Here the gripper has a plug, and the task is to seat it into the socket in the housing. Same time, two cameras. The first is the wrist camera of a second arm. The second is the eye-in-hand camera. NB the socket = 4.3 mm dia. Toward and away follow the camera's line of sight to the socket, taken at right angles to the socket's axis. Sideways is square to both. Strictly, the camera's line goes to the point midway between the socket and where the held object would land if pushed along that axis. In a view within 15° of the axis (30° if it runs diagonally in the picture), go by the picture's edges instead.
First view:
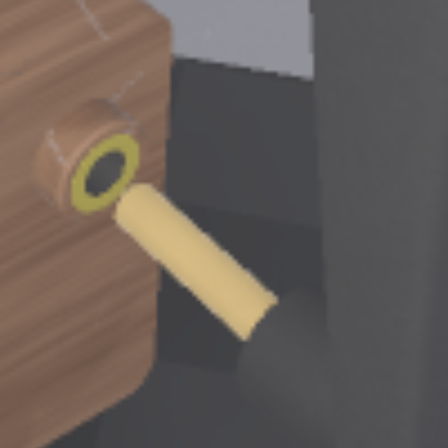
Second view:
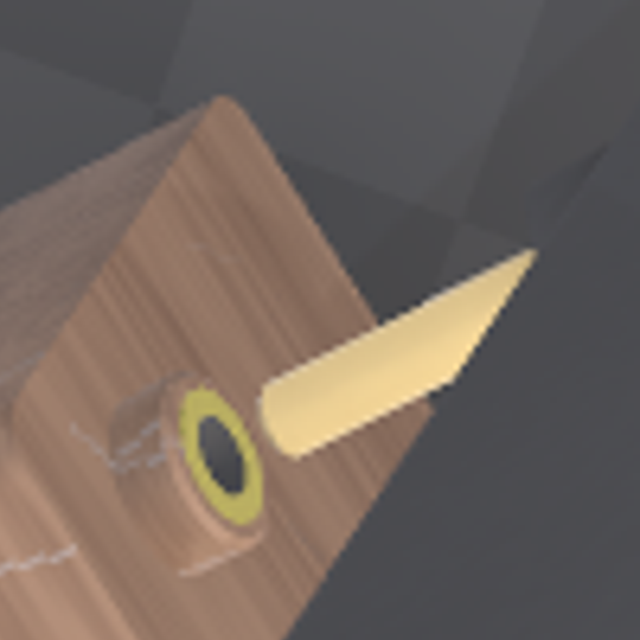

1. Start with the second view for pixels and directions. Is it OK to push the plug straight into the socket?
Yes. It's lined up and straight, so slide it straight in.
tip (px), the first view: [129, 200]
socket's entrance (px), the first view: [105, 173]
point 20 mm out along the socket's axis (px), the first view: [275, 328]
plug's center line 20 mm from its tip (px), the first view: [303, 358]
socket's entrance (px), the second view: [221, 455]
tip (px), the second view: [274, 424]
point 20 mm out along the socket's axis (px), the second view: [558, 285]
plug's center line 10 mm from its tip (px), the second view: [441, 340]
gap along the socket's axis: 3 mm
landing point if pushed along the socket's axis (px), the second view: [224, 450]
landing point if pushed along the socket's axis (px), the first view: [105, 177]
